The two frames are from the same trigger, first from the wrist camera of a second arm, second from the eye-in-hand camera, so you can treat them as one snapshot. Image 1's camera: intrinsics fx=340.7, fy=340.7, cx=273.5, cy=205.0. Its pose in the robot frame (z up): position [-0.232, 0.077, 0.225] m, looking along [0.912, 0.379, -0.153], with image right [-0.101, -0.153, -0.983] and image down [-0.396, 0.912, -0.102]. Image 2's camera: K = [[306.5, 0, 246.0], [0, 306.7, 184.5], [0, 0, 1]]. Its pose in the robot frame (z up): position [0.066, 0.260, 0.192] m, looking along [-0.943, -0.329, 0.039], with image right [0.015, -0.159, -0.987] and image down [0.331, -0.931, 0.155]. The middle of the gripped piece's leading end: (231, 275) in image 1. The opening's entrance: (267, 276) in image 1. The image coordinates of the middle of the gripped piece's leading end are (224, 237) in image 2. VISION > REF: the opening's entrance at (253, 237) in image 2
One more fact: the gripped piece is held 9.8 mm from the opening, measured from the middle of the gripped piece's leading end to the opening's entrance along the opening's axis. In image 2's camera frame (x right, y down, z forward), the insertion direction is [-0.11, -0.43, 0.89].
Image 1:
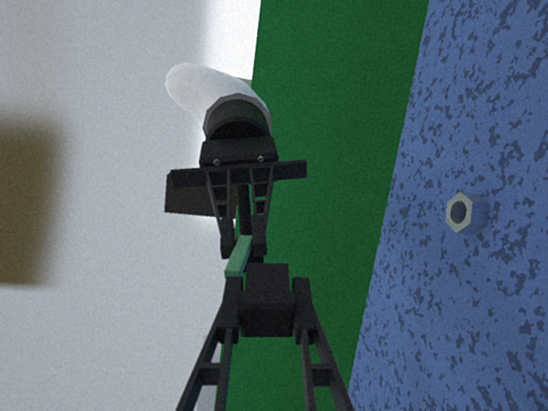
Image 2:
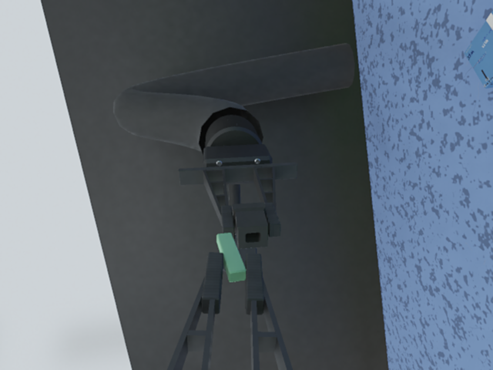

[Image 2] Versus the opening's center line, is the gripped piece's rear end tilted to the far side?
No
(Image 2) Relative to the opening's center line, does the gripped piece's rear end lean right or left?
Right
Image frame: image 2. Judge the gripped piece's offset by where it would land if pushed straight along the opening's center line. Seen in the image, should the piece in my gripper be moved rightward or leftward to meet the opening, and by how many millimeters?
Rightward, 16.8 mm
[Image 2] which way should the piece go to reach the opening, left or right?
right
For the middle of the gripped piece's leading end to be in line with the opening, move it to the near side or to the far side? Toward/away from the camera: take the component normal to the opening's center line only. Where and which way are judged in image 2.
Far side
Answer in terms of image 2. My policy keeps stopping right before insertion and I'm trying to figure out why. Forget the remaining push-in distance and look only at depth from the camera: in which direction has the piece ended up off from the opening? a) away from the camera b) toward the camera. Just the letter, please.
b
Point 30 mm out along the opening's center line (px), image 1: (267, 238)
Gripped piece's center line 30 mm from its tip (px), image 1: (244, 244)
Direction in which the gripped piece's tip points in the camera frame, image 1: [-0.13, 0.42, -0.90]
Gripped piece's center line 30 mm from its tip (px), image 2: (235, 268)
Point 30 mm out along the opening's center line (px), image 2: (260, 271)
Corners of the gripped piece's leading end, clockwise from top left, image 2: (217, 234), (230, 233), (230, 240), (217, 241)
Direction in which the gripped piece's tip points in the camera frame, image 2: [-0.24, -0.34, 0.91]
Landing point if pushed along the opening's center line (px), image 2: (223, 227)
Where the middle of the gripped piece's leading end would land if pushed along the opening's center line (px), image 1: (229, 289)
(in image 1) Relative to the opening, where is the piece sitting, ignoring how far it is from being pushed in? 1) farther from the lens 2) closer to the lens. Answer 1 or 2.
1
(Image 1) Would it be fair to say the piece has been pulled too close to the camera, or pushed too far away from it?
pushed
